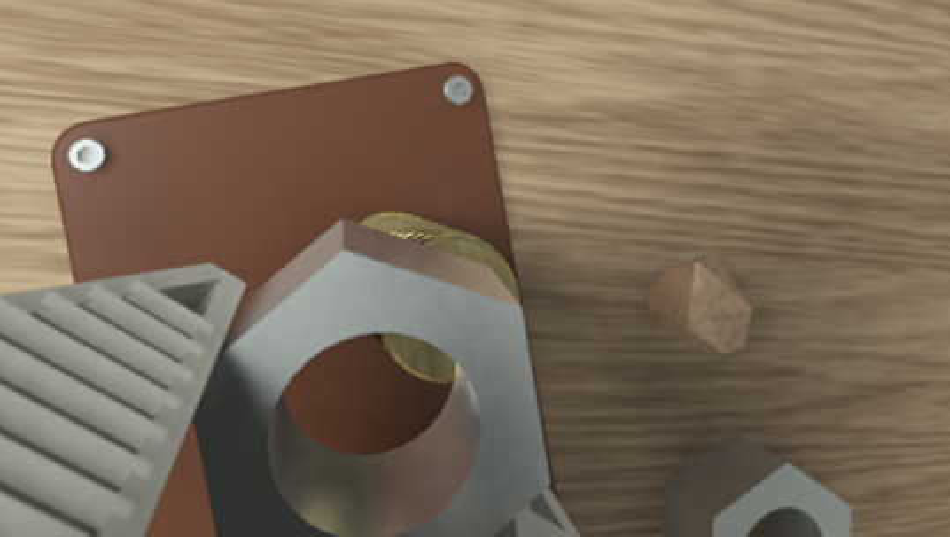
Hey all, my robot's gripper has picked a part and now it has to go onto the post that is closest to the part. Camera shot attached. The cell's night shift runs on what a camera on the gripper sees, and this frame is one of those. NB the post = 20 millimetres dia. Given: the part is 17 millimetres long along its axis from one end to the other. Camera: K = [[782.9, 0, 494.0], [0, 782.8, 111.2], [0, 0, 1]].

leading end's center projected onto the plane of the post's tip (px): x=359, y=355
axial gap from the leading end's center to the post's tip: 6.9 mm
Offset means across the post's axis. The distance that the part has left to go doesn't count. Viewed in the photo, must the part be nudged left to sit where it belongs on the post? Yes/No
No
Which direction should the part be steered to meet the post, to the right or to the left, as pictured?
It should be steered to the right.
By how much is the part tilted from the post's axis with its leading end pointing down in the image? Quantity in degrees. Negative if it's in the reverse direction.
-5
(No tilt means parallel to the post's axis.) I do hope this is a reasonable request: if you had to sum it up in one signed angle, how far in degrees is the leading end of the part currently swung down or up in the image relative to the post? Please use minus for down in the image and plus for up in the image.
+5°
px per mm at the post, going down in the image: 7.7
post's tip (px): x=452, y=309
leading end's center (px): x=370, y=370
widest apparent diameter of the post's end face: 142 px
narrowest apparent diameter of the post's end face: 129 px
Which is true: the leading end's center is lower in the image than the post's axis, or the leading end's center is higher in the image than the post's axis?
lower
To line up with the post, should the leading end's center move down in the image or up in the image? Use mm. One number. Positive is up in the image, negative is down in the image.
4.9
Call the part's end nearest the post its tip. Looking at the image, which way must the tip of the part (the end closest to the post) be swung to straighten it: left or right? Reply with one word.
left
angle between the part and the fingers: 24°
